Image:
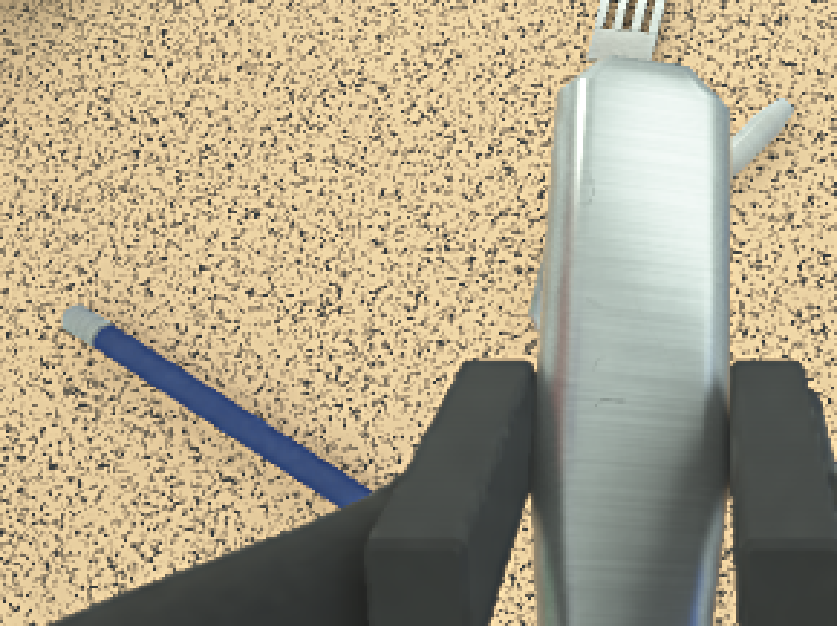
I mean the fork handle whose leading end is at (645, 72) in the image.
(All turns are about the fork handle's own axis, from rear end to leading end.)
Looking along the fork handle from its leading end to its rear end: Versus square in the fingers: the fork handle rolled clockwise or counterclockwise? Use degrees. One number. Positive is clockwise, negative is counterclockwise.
-14
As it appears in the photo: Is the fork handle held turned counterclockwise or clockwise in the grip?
clockwise
